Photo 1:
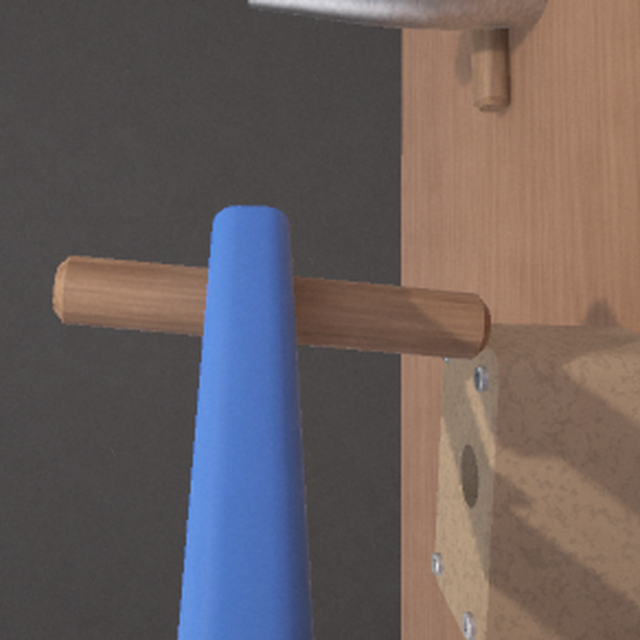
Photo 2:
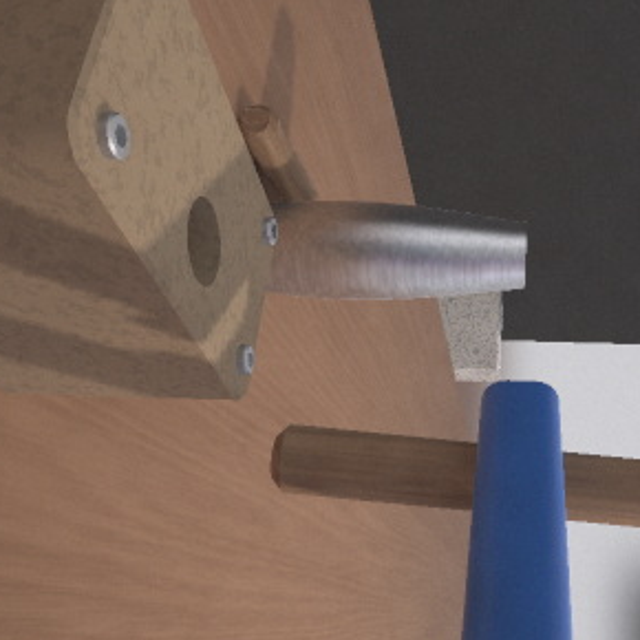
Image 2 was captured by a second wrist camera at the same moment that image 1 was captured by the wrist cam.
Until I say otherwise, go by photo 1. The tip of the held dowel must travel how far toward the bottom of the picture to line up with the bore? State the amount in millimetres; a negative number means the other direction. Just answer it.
24.8
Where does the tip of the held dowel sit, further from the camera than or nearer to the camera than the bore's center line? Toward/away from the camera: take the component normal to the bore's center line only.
Nearer
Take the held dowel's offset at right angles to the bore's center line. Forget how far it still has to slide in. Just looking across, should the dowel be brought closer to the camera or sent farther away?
farther away
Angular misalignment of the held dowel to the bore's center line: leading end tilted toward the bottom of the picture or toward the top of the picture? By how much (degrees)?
Down, 4°
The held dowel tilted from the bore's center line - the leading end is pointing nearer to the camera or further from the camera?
Further
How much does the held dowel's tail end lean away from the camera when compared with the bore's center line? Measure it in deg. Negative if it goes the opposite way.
-4
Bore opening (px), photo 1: [469, 475]
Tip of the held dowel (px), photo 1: [482, 327]
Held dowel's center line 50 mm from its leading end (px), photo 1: [166, 298]
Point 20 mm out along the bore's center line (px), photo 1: [359, 473]
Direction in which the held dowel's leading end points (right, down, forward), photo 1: [0.99, 0.09, 0.05]
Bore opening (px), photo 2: [204, 242]
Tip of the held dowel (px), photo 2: [276, 457]
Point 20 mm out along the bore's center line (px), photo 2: [360, 246]
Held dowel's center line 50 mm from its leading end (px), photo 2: [600, 489]
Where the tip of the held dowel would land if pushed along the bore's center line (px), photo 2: [250, 456]
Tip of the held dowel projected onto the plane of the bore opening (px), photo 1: [508, 328]
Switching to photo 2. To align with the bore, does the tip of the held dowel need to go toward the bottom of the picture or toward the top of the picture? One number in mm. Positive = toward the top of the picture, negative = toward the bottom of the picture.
29.6
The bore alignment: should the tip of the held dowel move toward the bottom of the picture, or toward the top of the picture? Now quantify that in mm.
Up, 29.6 mm
